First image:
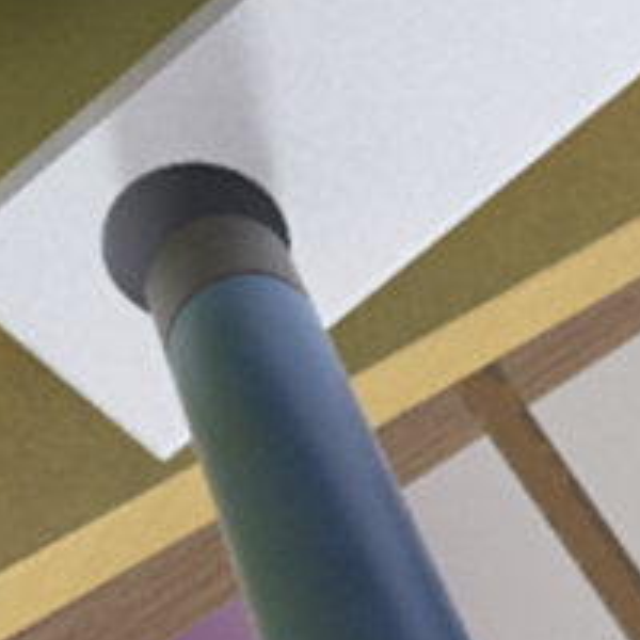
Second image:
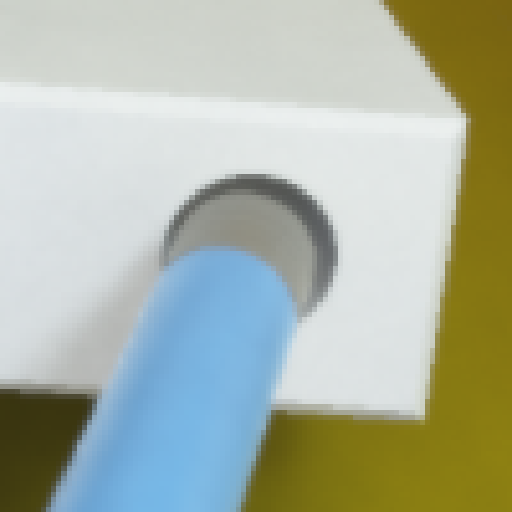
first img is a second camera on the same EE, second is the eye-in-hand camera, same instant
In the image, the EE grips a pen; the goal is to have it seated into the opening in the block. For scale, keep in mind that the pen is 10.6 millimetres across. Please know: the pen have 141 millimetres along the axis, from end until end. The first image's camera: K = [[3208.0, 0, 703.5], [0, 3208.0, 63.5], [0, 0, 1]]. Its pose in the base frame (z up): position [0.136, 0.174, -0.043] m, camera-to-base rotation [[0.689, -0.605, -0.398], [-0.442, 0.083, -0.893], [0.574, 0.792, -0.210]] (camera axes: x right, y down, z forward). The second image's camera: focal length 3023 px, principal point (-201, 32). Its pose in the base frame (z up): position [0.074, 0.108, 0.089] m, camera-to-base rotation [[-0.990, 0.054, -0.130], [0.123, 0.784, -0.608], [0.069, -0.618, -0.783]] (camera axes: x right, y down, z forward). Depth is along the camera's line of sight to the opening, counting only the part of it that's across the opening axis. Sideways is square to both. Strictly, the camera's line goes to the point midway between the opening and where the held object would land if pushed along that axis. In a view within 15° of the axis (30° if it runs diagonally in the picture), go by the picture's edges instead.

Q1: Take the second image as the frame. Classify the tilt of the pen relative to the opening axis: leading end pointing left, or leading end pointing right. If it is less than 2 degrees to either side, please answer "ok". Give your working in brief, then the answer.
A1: Leading end at (246, 255)
30 mm back along its center line: (189, 399)
If it were straight, that would be at (312, 407)
The difference has a component of 109.7 px left
At about 15.11 px/mm, that's 109.7 / 15.11 = 7.3 mm
Its tail end leans asin(7.3 / 30) = 14° that way, so its leading end points right
So: Right

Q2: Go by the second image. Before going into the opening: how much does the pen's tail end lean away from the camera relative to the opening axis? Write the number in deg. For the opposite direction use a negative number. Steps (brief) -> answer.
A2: Leading end at (246, 255)
30 mm back along its center line: (189, 399)
If it were straight, that would be at (312, 407)
The difference has a component of 47.5 px toward the camera
At about 13.97 px/mm, that's 47.5 / 13.97 = 3.4 mm
Its tail end leans asin(3.4 / 30) = 7° that way, so its leading end points away from the camera
So: -7

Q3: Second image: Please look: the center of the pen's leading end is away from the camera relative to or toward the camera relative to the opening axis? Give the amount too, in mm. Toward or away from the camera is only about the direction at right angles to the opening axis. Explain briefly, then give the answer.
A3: The second image: leading end at (246, 255), opening at (248, 257)
The first image: leading end at (219, 281), opening at (195, 244)
Let g be the gap along the axis, d the offset away from the second image's camera, and s the offset to the right in the second image
s ≈ -0.1 mm
In the second image it looks -0.3 mm out along the axis: 0.36 g + 0.93 d = -0.3
In the first image it looks 2.4 mm out along the axis: 0.5 g - 0.16 d + 0.85 s = 2.4
Solving: g = 4.3 mm, d = -2.0 mm
So: Toward, 2.0 mm
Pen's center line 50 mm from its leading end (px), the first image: (332, 566)
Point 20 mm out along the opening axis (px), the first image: (178, 395)
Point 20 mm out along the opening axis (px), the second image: (290, 352)
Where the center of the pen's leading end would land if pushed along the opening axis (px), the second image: (238, 236)
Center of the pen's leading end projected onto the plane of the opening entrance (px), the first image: (223, 250)

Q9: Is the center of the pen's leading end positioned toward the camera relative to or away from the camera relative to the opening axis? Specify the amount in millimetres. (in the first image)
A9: Away, 0.3 mm
